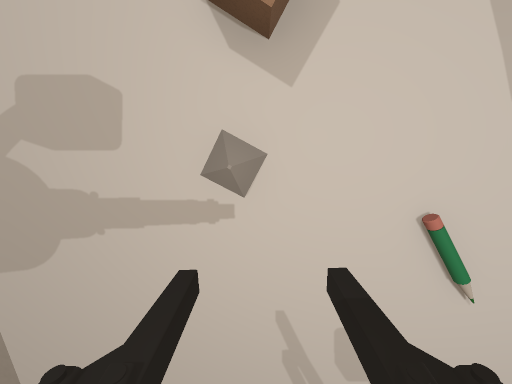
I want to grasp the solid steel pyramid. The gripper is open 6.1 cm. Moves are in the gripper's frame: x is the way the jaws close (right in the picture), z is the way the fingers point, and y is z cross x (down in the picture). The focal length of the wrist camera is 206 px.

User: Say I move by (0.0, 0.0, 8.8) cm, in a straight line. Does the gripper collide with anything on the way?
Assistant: No.

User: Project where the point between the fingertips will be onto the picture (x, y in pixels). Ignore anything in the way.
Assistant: (261, 219)

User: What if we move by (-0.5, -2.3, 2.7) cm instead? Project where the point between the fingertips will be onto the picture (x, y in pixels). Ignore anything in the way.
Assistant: (252, 216)

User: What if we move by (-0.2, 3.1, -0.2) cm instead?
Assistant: (259, 338)

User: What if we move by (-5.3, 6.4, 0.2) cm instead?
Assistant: (168, 382)

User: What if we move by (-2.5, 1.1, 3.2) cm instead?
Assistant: (222, 264)

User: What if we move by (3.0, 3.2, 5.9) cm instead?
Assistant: (300, 269)

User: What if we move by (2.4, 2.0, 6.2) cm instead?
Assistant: (292, 253)

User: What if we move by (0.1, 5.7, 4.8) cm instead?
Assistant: (264, 307)

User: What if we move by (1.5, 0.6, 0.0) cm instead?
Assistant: (294, 292)
